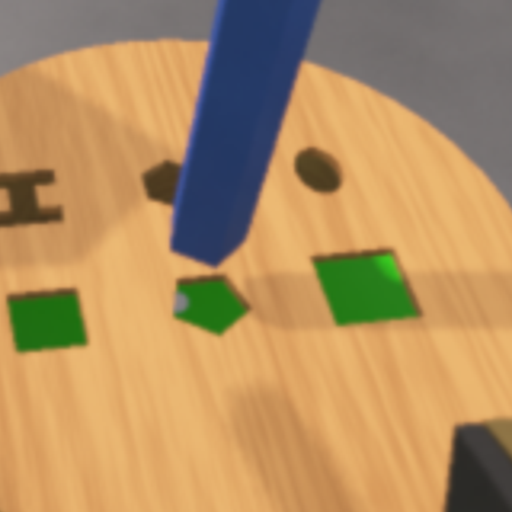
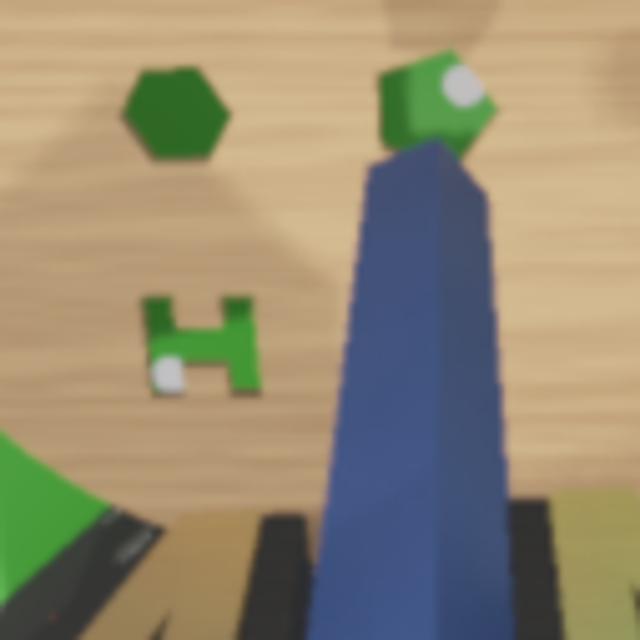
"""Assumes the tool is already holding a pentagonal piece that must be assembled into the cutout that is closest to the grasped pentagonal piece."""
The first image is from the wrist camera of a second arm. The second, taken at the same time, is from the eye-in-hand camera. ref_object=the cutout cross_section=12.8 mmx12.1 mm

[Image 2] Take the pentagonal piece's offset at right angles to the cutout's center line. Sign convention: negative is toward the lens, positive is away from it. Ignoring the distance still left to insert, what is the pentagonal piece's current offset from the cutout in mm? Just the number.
3.1
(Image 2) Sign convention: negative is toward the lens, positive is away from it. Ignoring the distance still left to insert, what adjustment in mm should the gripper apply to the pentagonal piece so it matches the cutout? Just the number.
-3.1
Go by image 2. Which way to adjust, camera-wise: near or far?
Near.
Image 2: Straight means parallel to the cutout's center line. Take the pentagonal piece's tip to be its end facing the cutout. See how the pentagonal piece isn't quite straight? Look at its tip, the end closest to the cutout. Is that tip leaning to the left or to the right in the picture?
Left
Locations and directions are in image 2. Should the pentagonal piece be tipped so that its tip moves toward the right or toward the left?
Its tip should move toward the right.
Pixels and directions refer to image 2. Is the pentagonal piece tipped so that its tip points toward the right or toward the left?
Its tip points toward the left.
